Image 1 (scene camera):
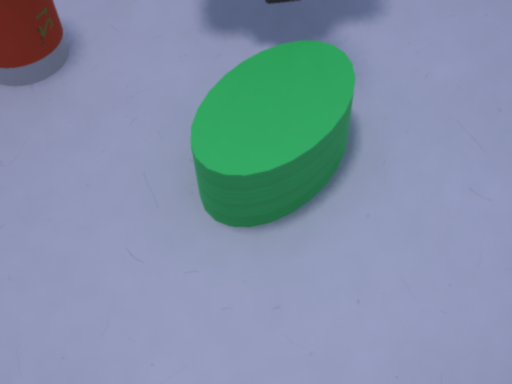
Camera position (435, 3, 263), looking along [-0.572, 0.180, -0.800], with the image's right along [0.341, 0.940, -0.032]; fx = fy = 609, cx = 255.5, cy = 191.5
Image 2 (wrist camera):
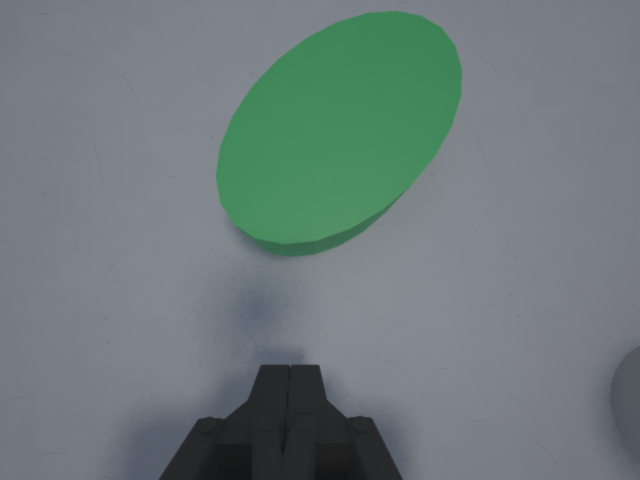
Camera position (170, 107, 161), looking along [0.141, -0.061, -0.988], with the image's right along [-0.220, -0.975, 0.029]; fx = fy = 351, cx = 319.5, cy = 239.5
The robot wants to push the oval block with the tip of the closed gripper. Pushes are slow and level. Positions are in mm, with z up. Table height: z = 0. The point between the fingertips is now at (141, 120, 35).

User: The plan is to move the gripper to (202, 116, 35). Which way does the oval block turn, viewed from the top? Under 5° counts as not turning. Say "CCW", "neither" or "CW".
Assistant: CW
